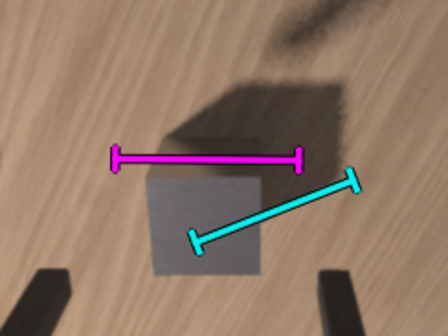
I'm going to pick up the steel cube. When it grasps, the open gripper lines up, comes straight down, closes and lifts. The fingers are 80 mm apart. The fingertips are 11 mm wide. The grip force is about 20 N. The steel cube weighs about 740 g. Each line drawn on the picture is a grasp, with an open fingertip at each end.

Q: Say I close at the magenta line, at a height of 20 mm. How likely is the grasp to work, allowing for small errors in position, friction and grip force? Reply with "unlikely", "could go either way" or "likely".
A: likely
